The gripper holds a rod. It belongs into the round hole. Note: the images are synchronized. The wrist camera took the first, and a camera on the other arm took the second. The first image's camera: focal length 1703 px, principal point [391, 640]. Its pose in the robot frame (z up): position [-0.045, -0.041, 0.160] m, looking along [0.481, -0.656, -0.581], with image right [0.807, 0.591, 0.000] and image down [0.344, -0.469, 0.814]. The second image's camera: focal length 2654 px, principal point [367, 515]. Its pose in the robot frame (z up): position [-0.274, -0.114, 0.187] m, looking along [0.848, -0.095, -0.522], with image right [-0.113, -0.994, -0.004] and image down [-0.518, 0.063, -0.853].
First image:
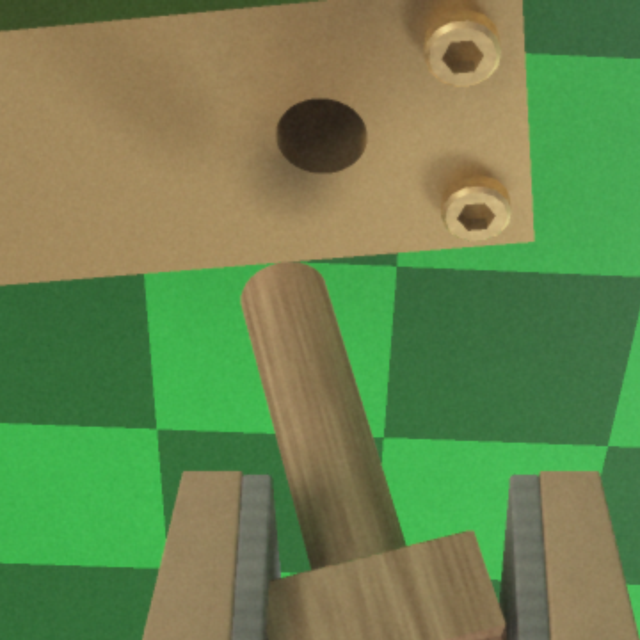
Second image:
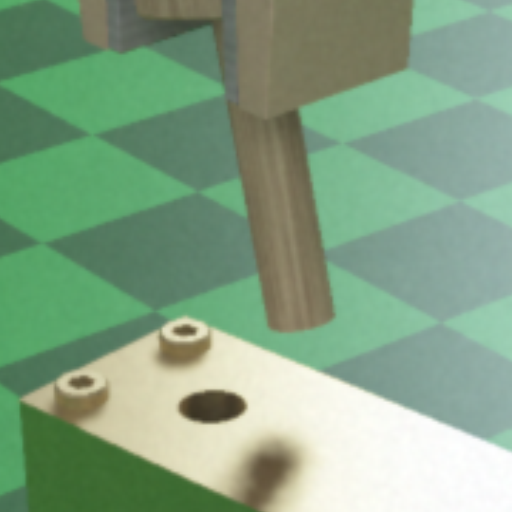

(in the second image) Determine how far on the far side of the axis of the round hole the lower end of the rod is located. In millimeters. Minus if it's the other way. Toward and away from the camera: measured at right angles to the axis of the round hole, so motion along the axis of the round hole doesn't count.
+4.4

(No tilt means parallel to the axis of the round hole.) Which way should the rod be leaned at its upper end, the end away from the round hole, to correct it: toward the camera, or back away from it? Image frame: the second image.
Toward the camera

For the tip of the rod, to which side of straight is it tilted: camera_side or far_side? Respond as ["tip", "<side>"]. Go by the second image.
["tip", "camera_side"]

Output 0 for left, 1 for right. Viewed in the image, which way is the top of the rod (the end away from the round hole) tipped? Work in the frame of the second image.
0

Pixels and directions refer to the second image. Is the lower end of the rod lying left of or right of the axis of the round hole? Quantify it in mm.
Right, 11.2 mm
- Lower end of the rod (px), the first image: [283, 295]
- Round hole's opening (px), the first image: [321, 136]
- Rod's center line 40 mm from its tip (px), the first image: [377, 622]
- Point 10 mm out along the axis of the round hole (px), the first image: [319, 207]
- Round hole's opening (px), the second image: [212, 406]
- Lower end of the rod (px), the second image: [301, 320]
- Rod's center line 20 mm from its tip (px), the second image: [273, 162]
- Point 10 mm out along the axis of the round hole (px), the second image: [209, 333]
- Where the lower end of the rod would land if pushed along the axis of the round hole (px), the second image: [302, 386]
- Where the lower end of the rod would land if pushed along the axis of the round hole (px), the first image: [287, 231]

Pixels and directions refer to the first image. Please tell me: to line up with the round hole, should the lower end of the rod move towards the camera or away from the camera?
Towards

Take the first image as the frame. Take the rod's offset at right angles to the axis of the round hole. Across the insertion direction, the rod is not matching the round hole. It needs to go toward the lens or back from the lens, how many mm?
Toward the lens, 11.7 mm.

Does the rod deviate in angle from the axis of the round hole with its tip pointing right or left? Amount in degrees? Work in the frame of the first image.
Left, 13°

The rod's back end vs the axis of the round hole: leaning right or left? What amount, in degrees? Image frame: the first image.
Right, 13°

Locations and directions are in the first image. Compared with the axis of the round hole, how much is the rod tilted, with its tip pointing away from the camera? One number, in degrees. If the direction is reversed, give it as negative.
+1

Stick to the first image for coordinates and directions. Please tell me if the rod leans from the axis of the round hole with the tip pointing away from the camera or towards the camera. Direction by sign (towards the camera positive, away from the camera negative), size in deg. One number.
-1
